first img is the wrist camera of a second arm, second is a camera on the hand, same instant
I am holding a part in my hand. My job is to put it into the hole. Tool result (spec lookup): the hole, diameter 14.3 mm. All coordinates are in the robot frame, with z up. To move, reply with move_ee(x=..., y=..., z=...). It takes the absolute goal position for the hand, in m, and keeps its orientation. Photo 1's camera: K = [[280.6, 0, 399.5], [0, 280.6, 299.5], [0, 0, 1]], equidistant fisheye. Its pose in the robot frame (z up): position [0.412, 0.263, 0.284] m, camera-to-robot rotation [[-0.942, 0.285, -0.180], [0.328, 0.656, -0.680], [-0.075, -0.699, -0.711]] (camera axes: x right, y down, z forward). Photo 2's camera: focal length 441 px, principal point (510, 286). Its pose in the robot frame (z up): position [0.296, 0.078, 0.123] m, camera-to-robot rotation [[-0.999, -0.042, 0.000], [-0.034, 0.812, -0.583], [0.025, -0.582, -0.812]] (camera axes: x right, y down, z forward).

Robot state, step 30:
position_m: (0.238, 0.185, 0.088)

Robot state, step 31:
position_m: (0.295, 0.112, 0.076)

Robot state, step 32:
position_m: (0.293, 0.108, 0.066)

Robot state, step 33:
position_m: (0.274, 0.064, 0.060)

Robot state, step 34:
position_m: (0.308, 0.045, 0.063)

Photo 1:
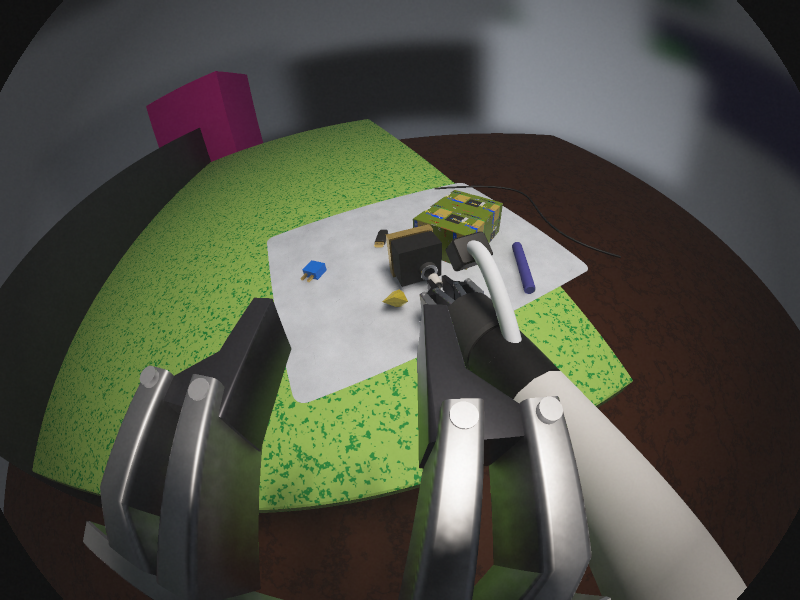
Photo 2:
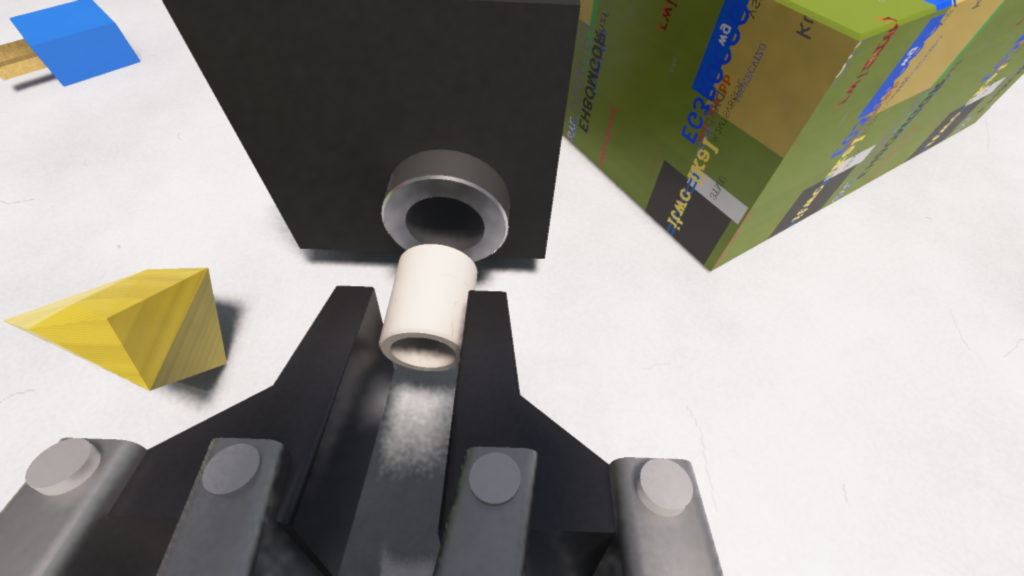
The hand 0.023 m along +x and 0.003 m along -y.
move_ee(x=0.331, y=0.042, z=0.063)

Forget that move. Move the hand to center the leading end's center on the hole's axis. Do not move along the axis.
move_ee(x=0.308, y=0.045, z=0.063)
